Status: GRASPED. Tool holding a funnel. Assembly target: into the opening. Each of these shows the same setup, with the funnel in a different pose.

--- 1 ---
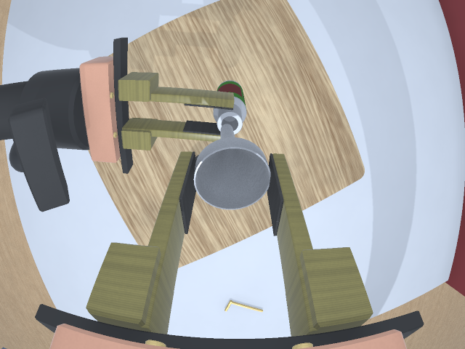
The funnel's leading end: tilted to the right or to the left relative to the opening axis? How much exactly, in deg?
3 degrees left
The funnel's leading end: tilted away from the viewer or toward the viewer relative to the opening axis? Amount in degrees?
0 degrees
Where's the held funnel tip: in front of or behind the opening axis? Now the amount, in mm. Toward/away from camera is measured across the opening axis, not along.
1 mm in front
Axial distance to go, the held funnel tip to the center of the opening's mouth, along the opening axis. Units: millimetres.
11 mm

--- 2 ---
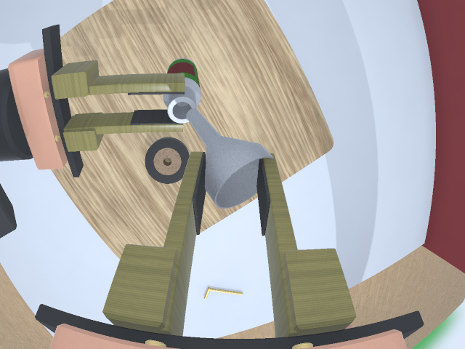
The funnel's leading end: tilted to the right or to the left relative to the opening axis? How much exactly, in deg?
23 degrees left
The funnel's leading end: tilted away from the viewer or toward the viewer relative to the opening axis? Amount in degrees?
13 degrees toward
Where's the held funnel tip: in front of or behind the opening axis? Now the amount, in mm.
2 mm behind
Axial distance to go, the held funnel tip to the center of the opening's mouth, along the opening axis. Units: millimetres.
2 mm

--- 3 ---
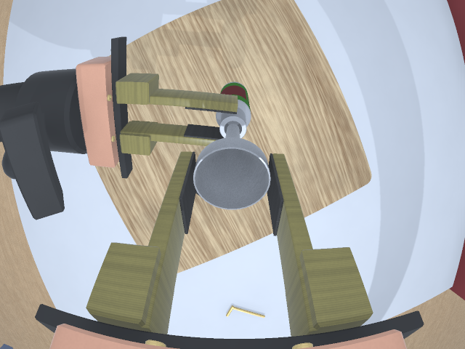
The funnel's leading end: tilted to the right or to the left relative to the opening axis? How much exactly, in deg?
0 degrees
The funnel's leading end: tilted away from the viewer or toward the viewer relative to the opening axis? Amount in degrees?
0 degrees
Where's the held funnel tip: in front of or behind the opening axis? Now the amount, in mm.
0 mm
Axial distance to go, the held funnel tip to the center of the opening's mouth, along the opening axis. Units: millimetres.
0 mm

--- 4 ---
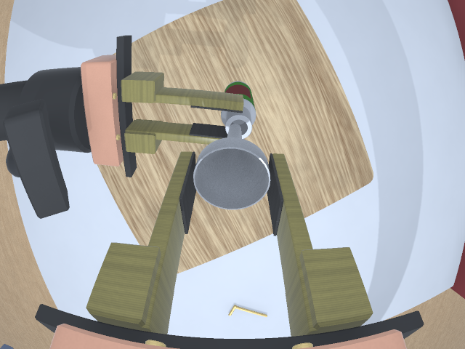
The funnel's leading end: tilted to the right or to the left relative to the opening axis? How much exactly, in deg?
1 degree right
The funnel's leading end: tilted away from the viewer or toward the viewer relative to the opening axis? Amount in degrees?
0 degrees
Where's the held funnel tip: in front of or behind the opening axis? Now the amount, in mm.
1 mm behind
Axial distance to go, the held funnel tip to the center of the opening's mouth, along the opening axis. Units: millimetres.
1 mm

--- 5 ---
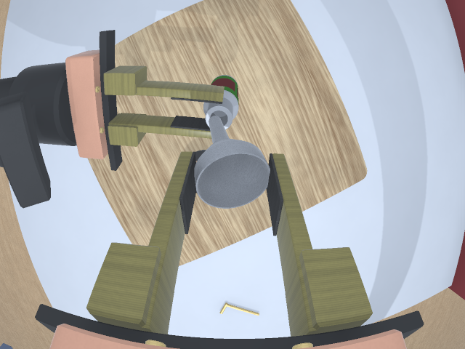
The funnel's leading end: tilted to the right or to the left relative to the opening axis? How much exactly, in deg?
14 degrees left
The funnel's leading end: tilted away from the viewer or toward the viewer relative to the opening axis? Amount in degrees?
5 degrees toward
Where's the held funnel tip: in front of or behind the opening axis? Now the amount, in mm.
1 mm behind
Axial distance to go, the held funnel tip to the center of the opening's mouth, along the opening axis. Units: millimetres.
4 mm

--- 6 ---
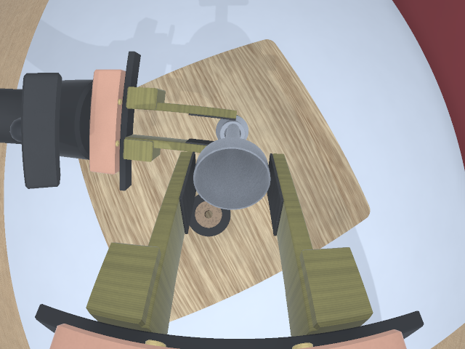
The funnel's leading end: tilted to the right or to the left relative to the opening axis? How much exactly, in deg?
2 degrees right
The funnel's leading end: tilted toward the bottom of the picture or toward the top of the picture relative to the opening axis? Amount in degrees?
20 degrees up
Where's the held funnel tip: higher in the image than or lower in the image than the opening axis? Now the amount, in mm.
5 mm higher
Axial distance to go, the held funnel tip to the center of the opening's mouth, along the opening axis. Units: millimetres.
Unclear when looking along the axis: about 0 to 18 mm. A look from the side would settle it.

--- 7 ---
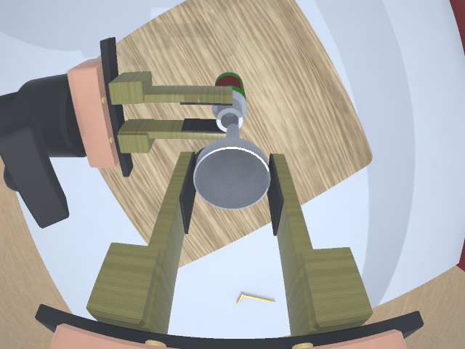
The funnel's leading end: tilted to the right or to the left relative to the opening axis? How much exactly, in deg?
2 degrees right
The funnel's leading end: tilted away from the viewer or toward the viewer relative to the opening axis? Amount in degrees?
4 degrees away
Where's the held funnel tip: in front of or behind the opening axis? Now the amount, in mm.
5 mm behind
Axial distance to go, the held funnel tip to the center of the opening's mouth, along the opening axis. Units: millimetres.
3 mm
